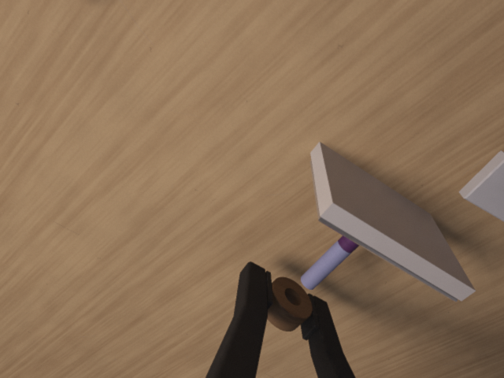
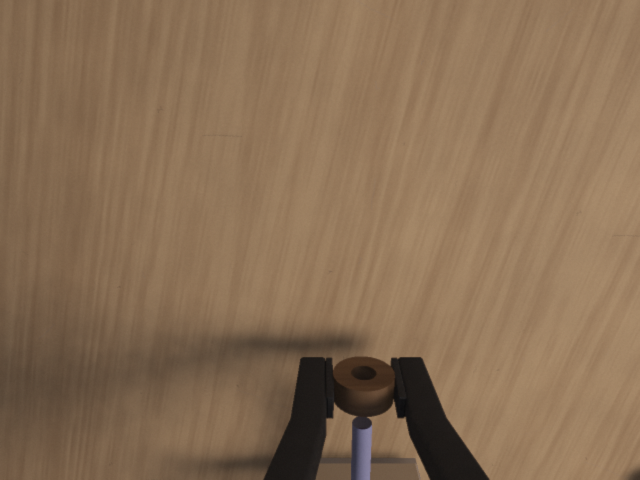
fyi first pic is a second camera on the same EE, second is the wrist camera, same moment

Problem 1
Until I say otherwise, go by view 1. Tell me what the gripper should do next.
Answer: It's lined up and straight, so push it straight on.
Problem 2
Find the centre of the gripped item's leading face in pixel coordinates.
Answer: (292, 296)
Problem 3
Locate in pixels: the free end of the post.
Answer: (307, 282)
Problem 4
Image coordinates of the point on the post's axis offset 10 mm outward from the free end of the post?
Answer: (293, 295)
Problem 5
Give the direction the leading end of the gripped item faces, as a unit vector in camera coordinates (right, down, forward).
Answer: [0.54, -0.71, -0.46]
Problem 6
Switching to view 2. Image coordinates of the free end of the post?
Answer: (362, 422)
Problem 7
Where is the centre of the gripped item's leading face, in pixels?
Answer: (362, 397)
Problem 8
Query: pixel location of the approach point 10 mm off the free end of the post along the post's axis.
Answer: (362, 399)
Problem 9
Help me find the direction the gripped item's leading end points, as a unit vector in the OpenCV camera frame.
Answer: [0.00, 0.95, 0.31]
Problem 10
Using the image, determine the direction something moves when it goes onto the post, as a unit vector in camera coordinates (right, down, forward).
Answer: [0.00, 0.95, 0.30]
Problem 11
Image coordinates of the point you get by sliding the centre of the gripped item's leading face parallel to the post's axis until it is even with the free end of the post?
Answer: (362, 422)
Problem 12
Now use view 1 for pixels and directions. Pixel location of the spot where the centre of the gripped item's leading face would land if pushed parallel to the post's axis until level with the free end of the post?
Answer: (307, 282)
